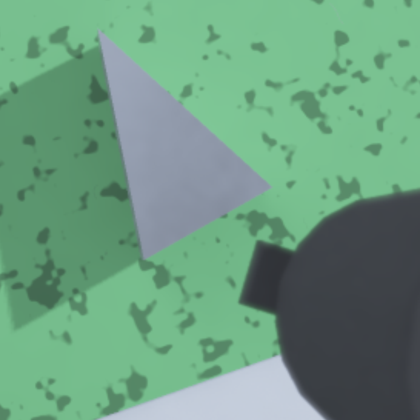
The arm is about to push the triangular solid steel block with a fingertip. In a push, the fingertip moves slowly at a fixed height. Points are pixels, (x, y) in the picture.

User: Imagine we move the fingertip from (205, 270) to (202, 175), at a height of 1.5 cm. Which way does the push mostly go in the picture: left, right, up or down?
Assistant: up

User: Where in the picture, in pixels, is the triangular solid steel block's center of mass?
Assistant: (168, 161)

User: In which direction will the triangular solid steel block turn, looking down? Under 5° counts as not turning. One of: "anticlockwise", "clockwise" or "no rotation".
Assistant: anticlockwise
